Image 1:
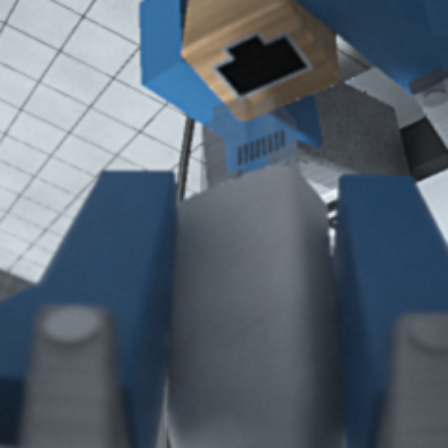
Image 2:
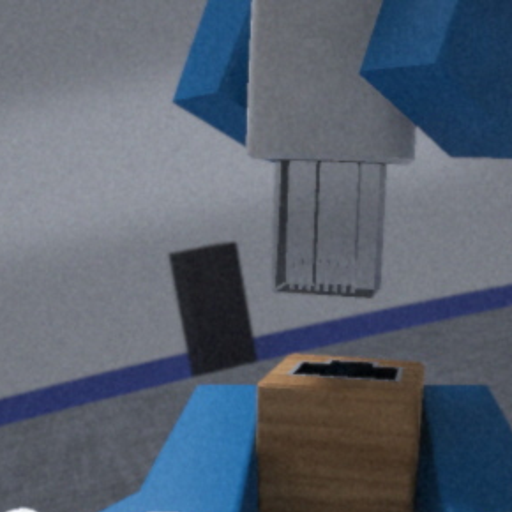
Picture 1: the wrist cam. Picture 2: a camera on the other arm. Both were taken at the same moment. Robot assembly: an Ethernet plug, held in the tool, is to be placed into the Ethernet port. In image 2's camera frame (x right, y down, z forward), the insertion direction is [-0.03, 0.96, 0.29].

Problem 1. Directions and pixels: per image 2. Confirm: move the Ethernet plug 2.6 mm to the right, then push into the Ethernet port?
No. Tilt the Ethernet plug's back end 3 degrees away from the viewer, pivoting on its tip. Then make that move, and guide it straight in.
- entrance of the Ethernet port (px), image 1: (261, 67)
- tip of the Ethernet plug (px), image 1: (248, 122)
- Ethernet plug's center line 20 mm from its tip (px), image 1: (252, 239)
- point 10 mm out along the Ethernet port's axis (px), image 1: (261, 114)
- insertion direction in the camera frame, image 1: [0.02, -0.80, 0.61]
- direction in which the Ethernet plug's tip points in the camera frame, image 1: [-0.02, -0.82, 0.57]
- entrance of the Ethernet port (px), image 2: (347, 371)
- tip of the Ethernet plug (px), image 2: (327, 290)
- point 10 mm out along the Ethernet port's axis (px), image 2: (350, 287)
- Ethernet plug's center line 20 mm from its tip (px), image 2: (334, 117)
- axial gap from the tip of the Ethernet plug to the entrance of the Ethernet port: 9.6 mm
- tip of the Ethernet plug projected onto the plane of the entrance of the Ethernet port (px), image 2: (325, 371)
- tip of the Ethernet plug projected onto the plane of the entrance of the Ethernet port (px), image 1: (250, 77)
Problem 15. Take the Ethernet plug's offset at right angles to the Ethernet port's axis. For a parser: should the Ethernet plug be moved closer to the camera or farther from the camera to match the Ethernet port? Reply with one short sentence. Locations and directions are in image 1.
It should be moved closer to the camera.
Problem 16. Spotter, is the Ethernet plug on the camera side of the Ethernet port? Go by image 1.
No
